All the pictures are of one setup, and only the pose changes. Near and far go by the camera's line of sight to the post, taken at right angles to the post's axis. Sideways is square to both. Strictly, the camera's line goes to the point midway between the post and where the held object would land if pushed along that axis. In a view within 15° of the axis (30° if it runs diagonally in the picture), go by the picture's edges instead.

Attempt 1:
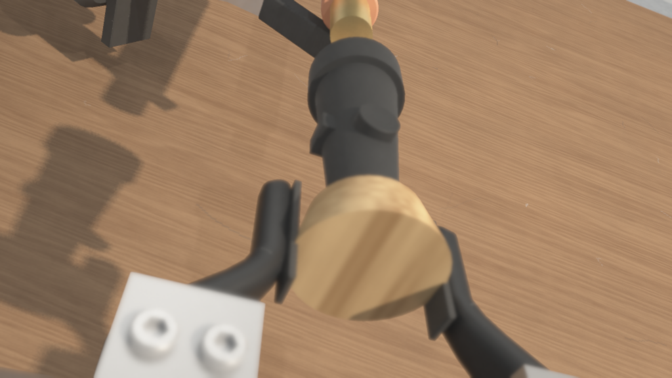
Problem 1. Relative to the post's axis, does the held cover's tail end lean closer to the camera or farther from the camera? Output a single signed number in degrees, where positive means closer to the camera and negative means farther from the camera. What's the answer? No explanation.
0
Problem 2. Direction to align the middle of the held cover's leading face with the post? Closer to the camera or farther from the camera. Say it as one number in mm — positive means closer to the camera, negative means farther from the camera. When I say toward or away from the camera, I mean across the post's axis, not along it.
0.0
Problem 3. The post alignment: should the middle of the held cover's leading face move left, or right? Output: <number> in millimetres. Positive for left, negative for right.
0.0
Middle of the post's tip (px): (351, 36)

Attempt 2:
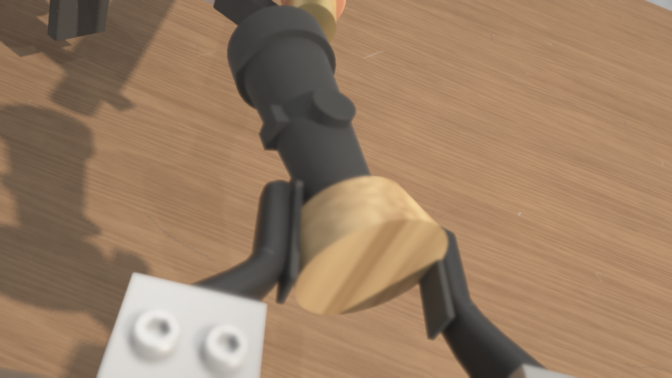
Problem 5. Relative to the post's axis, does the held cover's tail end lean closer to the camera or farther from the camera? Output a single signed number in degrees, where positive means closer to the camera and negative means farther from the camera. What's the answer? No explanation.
-8
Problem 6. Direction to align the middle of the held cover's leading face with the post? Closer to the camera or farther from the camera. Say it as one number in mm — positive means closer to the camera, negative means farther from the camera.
2.5
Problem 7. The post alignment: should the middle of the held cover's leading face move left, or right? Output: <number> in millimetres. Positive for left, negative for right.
-8.3
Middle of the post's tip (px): (311, 27)

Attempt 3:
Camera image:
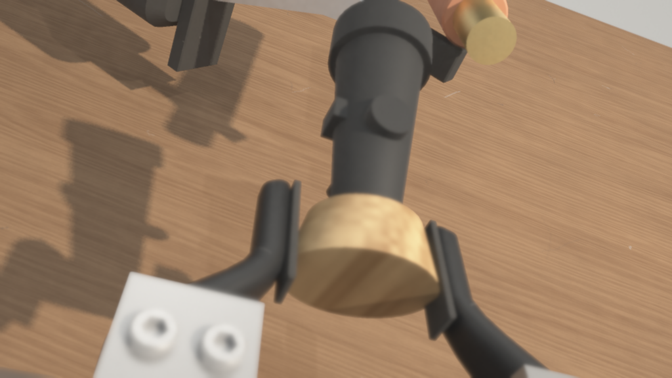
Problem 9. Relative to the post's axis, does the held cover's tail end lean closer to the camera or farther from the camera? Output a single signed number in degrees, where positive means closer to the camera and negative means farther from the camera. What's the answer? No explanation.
-15
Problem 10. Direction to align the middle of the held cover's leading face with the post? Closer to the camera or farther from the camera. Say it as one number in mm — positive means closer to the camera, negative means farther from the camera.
-16.1
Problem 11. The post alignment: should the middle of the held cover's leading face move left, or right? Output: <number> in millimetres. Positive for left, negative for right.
-23.6
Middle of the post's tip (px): (491, 41)

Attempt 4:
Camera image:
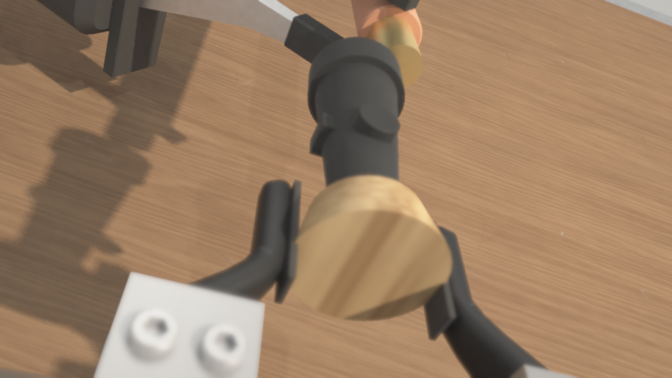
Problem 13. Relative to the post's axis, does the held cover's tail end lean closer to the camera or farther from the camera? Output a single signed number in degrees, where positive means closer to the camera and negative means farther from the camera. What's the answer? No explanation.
0
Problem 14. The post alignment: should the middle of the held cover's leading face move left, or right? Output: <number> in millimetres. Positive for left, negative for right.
-12.1
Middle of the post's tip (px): (399, 67)

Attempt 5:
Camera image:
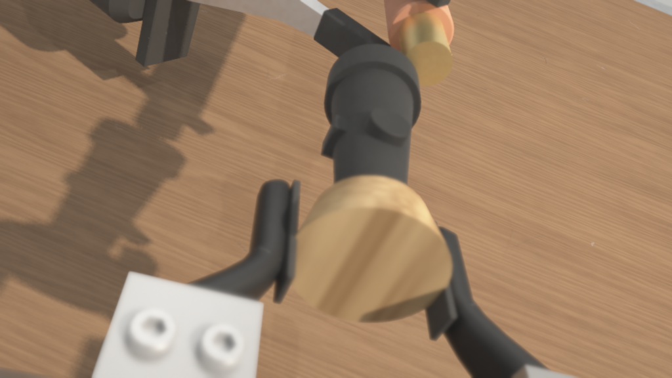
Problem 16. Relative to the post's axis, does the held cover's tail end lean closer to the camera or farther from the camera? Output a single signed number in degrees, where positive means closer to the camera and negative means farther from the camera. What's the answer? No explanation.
1
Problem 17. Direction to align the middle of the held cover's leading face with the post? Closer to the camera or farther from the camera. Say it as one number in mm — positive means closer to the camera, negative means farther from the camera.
3.5
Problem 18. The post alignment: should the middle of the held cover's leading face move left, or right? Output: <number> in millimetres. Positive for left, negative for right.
-15.0
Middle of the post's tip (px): (428, 64)

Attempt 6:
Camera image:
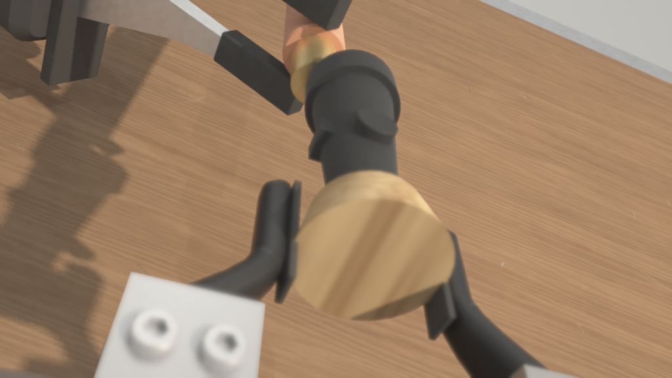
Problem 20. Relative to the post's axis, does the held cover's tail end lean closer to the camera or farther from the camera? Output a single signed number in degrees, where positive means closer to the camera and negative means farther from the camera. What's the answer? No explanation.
1
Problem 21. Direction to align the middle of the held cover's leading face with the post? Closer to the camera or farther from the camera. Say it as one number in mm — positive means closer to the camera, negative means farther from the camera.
3.0
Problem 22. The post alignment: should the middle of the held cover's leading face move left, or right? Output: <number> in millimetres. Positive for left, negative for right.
9.3
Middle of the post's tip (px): (314, 84)
